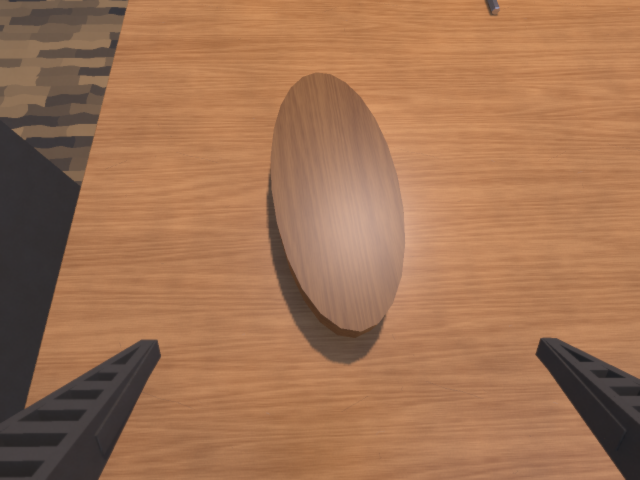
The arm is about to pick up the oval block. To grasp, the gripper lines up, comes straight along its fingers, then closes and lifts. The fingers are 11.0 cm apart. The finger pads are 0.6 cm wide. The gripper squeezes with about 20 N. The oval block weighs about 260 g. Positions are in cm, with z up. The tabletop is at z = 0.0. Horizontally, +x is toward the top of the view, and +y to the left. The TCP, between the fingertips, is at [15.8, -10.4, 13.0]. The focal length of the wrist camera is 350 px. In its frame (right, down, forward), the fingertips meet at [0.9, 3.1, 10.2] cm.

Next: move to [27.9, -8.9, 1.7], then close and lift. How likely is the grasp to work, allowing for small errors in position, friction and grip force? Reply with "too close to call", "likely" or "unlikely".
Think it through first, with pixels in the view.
Open fingertips: [232, 184] and [386, 184]
Their height above the table: 1.7 cm
Way in: a finger hits the oval block at [393, 198].
Answer: unlikely

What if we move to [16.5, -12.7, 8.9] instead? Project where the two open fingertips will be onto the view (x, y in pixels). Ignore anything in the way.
[262, 336] and [529, 335]

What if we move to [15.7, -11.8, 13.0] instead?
[211, 349] and [588, 347]

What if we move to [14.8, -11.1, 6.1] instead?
[233, 381] and [470, 380]

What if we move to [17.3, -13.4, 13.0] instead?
[267, 295] and [622, 294]

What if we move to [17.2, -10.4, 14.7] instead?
[142, 282] and [561, 281]

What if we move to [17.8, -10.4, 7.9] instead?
[214, 310] and [460, 309]

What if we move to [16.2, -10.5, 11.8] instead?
[180, 336] and [516, 335]
